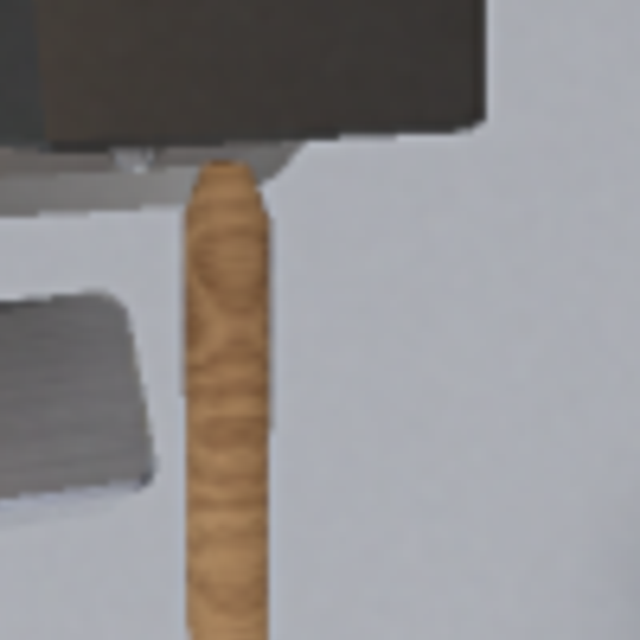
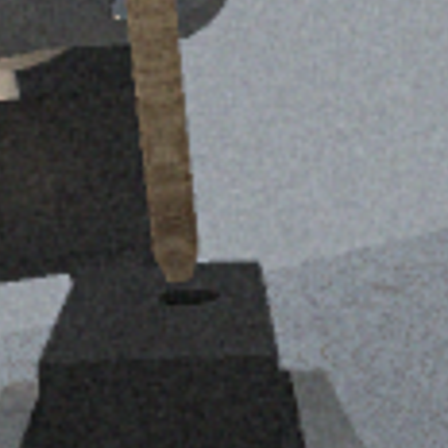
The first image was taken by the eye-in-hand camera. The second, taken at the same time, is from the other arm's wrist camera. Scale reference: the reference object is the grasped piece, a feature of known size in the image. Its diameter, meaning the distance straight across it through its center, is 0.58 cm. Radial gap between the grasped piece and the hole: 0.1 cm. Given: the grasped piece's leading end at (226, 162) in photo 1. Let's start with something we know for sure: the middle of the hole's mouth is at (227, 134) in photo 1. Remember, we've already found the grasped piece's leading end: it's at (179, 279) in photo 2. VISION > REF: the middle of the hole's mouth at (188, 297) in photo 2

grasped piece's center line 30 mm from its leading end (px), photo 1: (228, 615)
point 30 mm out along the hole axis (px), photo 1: (252, 581)
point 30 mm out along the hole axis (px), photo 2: (176, 48)
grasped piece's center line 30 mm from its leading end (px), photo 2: (154, 34)
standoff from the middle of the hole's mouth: 0.2 cm
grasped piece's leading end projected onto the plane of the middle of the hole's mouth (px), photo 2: (180, 291)
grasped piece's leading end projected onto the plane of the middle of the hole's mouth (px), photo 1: (224, 136)
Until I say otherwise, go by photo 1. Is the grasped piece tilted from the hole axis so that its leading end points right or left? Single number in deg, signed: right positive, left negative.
+3
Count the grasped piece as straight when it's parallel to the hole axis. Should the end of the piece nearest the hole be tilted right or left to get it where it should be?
left
